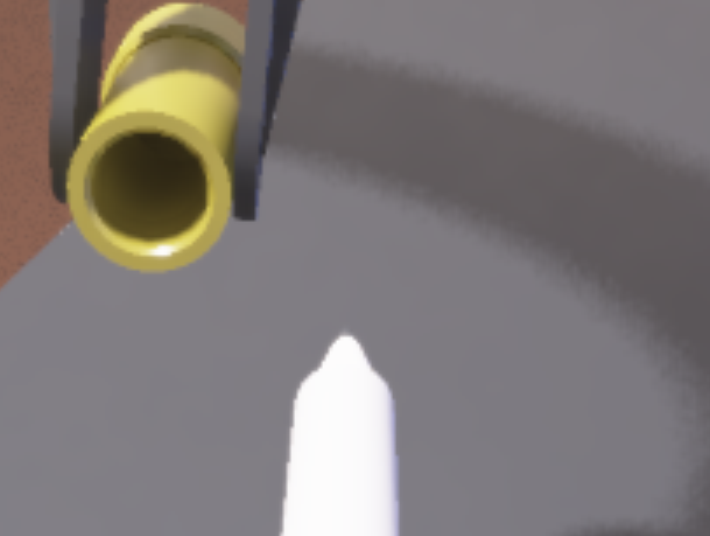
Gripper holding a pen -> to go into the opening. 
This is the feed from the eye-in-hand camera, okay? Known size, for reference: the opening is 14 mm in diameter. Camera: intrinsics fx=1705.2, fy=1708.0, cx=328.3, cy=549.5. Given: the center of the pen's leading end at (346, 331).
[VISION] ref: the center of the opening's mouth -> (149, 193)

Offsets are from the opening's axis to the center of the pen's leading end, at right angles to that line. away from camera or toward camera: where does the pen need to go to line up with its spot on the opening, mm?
toward camera, 8.6 mm
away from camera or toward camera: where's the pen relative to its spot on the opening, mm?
away from camera, 8.6 mm
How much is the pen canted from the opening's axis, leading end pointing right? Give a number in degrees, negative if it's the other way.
1
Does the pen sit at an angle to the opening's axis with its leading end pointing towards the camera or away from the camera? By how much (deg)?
away, 1°
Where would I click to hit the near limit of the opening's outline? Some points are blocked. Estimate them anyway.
(157, 135)
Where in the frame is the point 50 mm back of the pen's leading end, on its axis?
(341, 517)
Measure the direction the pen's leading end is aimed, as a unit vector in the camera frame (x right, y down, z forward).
[0.02, -0.45, 0.89]
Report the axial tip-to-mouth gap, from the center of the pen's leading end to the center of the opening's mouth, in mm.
10.6 mm
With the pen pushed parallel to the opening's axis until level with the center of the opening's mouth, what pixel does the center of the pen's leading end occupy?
(347, 300)
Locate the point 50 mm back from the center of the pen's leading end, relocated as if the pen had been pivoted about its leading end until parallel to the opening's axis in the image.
(344, 530)
